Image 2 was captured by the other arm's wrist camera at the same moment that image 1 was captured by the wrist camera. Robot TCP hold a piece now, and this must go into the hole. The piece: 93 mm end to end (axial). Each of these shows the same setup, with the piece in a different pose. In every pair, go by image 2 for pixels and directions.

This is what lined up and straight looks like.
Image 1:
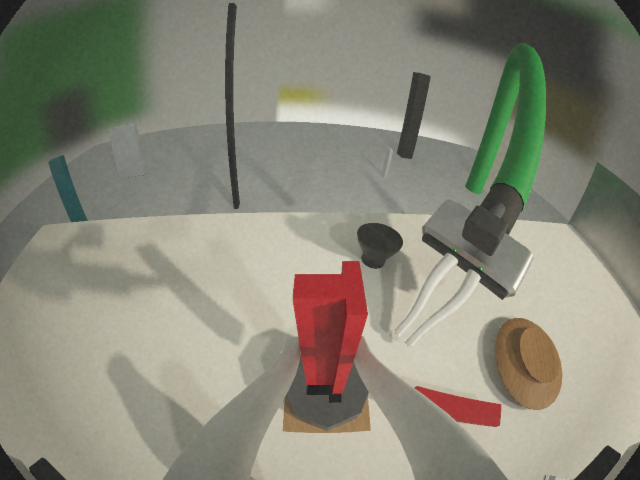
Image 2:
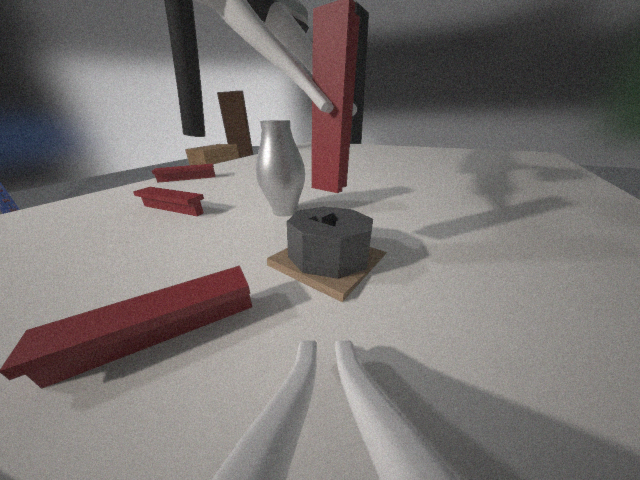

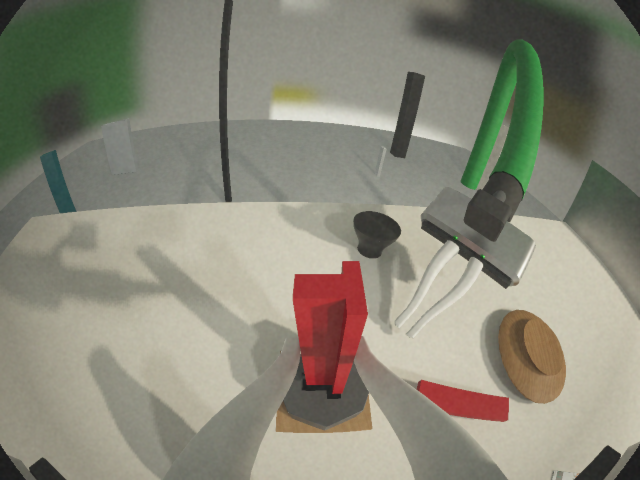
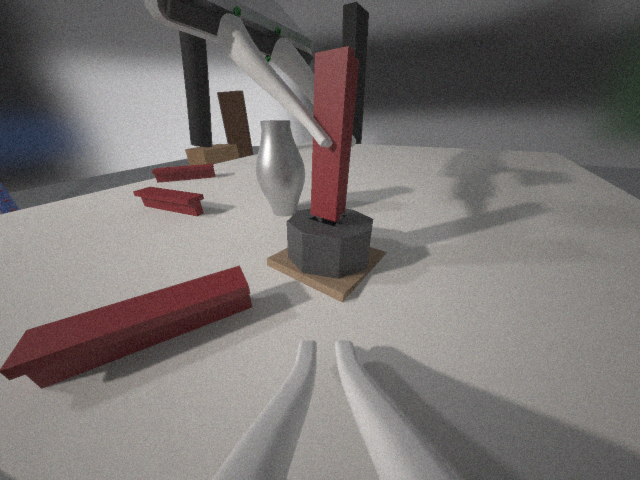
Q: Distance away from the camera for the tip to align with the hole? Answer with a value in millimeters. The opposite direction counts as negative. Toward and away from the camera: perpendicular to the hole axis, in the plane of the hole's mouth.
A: +2
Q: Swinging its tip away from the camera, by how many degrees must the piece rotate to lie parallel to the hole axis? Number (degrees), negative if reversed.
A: +1
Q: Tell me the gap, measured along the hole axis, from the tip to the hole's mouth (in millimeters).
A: 4 mm

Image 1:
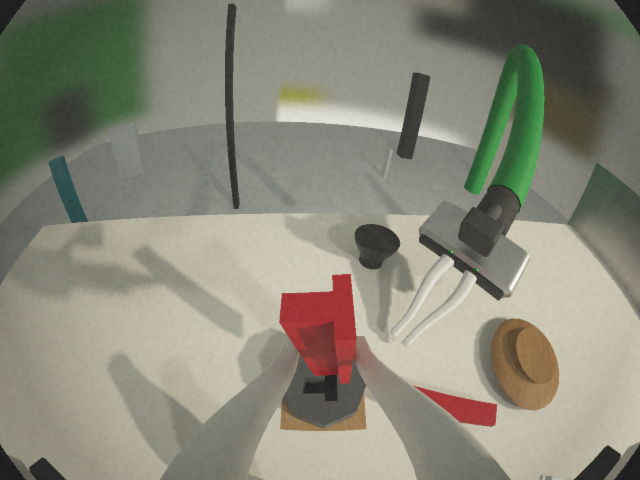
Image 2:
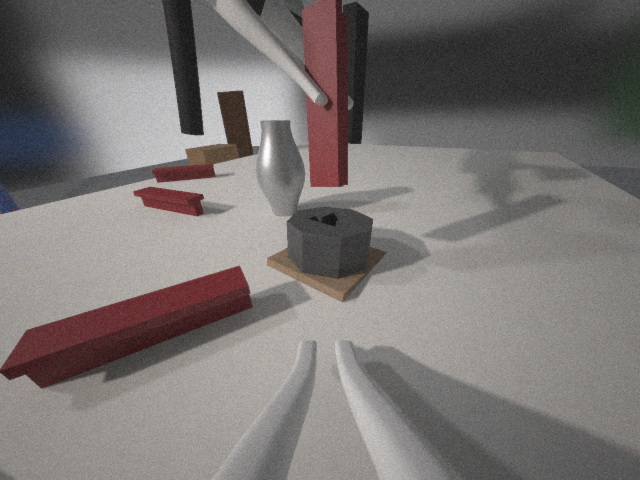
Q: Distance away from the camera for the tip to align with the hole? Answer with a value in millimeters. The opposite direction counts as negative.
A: +9
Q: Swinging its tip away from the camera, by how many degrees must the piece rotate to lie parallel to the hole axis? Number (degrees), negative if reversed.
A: +9
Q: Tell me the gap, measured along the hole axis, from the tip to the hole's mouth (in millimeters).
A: 26 mm
